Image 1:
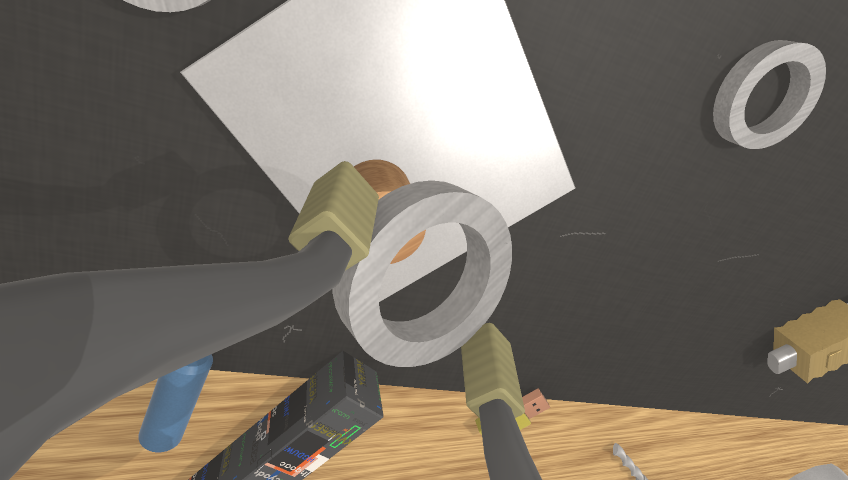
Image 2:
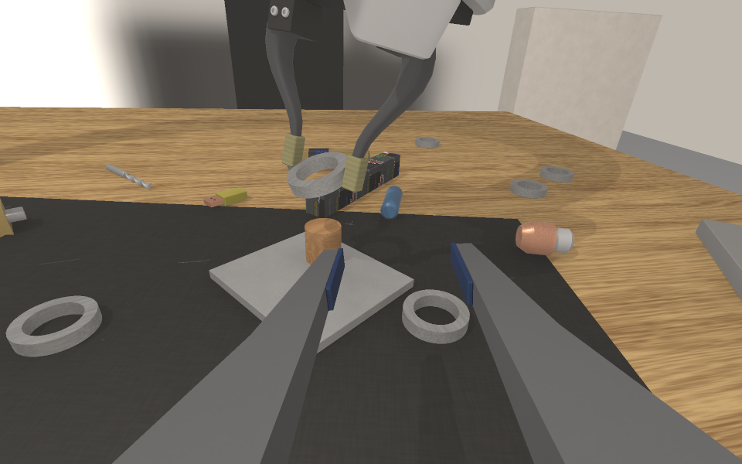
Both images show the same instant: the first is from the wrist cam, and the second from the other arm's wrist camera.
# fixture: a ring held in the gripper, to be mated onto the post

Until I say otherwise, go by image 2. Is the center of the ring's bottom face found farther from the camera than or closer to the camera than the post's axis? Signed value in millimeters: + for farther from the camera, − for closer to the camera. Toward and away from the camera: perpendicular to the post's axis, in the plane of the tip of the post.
-10.2
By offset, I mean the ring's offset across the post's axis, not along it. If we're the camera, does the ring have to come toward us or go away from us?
away from us
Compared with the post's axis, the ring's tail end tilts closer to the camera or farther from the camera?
Closer
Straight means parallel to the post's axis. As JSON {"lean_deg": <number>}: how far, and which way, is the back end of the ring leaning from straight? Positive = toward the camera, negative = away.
{"lean_deg": 9}
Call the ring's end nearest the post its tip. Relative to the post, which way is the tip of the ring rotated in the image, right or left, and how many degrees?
Right, 18 degrees
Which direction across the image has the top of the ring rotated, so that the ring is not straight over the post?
Left
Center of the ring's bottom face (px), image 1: (417, 267)
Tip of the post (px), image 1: (385, 229)
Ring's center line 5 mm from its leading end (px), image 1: (430, 278)
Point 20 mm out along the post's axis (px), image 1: (396, 270)
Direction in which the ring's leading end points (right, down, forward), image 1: [-0.52, -0.37, 0.77]
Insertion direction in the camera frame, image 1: [-0.21, -0.50, 0.84]
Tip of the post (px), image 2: (322, 225)
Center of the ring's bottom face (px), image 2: (321, 180)
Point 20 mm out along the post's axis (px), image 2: (322, 196)
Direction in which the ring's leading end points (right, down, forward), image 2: [0.25, 0.76, 0.60]
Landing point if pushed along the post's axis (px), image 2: (322, 233)
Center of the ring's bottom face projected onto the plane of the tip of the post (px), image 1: (392, 196)
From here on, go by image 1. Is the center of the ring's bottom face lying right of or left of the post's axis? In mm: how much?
Right, 4.5 mm
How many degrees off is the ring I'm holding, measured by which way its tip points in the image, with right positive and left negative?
-20°
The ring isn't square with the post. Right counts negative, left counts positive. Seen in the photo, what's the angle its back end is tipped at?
-20°
